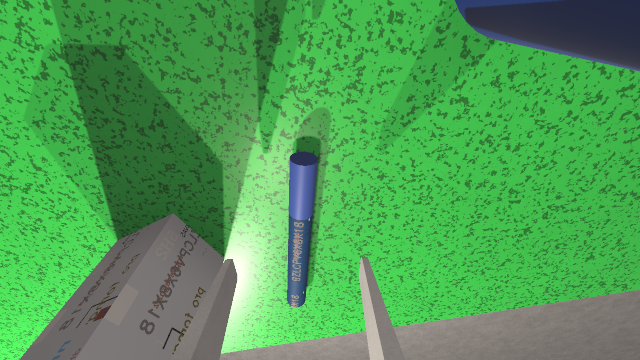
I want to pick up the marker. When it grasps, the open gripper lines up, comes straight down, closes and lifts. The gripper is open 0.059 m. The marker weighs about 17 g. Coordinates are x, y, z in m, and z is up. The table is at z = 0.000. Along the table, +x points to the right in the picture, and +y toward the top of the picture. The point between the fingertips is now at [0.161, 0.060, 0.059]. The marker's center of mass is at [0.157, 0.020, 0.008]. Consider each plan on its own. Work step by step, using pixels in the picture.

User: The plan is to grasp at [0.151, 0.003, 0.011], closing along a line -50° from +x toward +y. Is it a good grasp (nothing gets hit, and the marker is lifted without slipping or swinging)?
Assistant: Open fingertips: [262, 240] and [317, 280]
Their height above the table: 0.011 m
Way in: clear.
The fingers overlap it by 0.005 m from their tips.
They meet a corner or a slope.
That's too steep for friction to hold.
Answer: No

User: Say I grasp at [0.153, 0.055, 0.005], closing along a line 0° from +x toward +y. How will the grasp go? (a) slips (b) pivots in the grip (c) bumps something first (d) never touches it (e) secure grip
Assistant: Open fingertips: [245, 202] and [335, 201]
Their height above the table: 0.005 m
Way in: clear.
The fingers overlap it by 0.011 m from their tips.
Width at the pads: 0.015 m
Once gripped, the pads press on it head-on.
Weight: about 17 g
Center of mass: [299, 242], 0.033 m horizontally from the middle of where it's gripped
The pads can hold that.
Answer: e
